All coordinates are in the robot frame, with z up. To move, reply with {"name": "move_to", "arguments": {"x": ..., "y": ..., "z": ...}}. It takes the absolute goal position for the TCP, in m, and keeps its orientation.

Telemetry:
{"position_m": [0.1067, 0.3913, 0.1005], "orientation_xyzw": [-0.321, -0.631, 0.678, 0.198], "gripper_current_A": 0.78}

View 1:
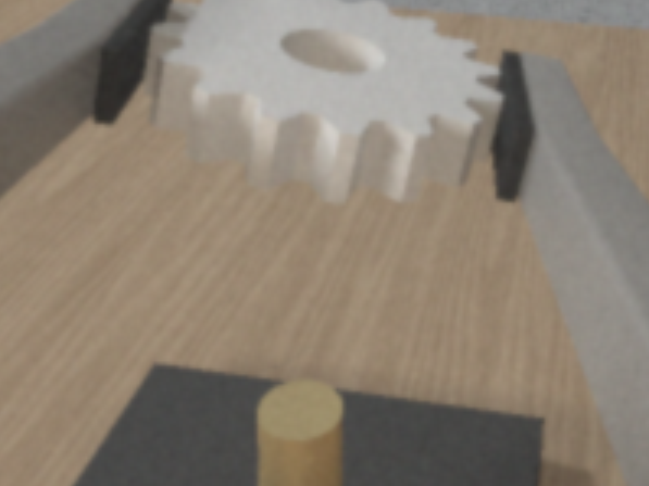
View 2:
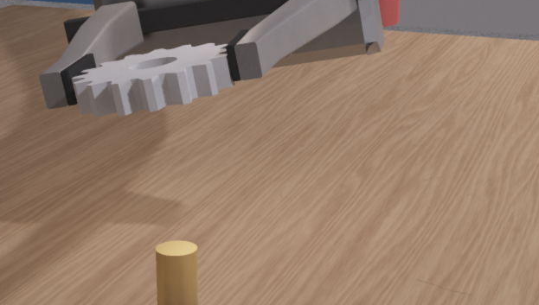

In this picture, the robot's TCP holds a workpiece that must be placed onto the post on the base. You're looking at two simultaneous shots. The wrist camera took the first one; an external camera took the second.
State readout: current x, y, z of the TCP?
[0.1067, 0.3913, 0.1005]
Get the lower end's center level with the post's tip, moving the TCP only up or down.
{"name": "move_to", "arguments": {"x": 0.1067, "y": 0.3913, "z": 0.0556}}
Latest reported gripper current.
0.78 A
